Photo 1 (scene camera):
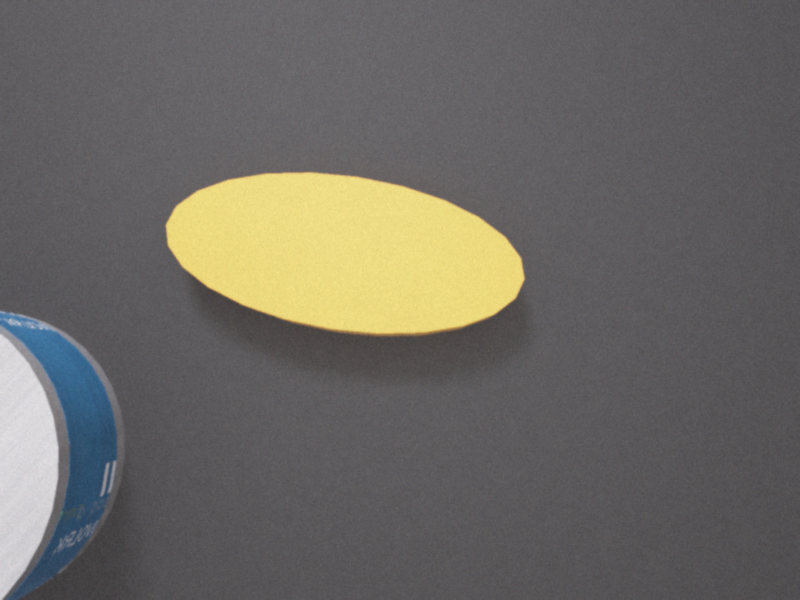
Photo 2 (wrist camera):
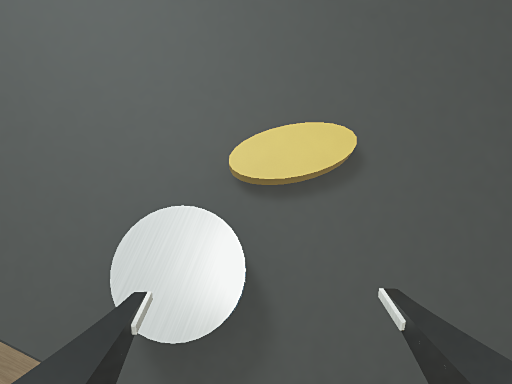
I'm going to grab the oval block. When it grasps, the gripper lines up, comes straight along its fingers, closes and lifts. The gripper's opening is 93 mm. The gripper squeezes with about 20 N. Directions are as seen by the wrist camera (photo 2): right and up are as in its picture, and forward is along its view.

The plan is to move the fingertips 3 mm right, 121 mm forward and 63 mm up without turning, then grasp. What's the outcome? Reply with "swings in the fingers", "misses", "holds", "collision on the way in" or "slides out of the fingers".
collision on the way in

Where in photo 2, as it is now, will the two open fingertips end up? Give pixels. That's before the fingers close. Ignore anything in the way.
(205, 165) and (325, 164)

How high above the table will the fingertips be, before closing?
13 mm
